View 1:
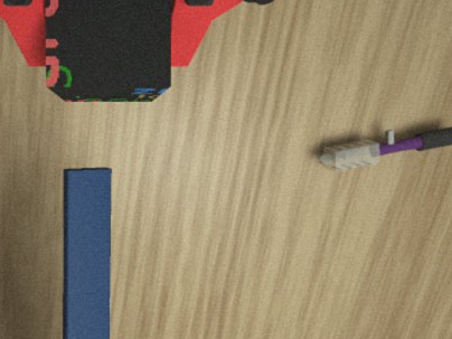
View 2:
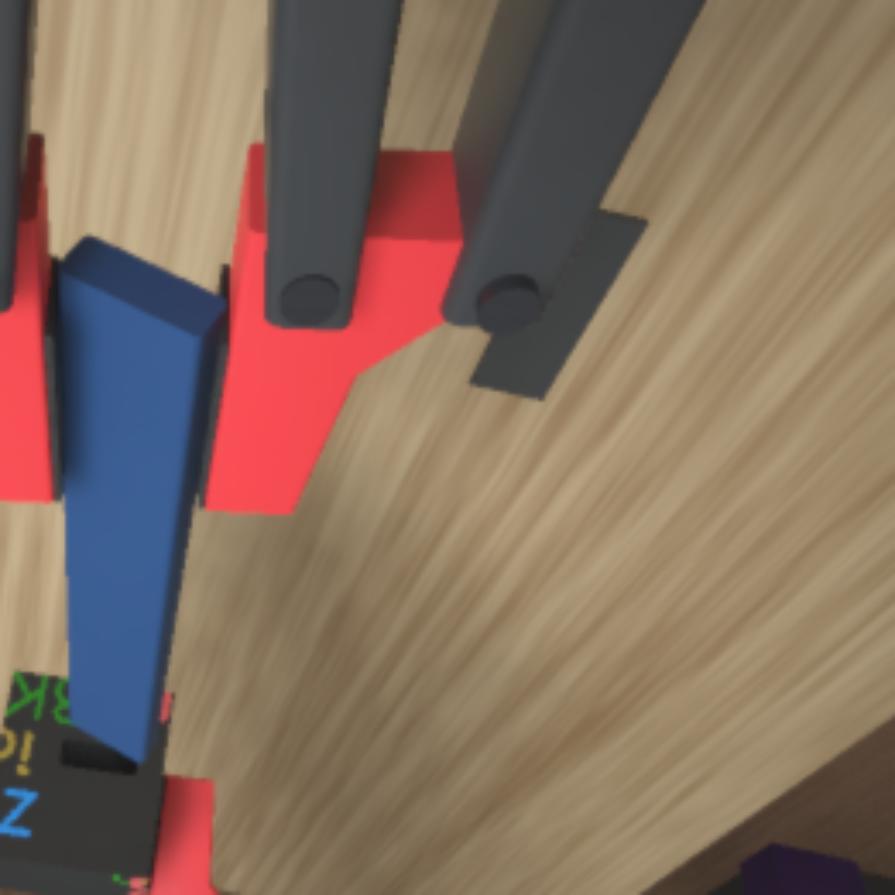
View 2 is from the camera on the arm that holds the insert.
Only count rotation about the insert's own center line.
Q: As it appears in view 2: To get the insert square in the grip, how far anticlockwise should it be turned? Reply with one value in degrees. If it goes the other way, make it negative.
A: +30
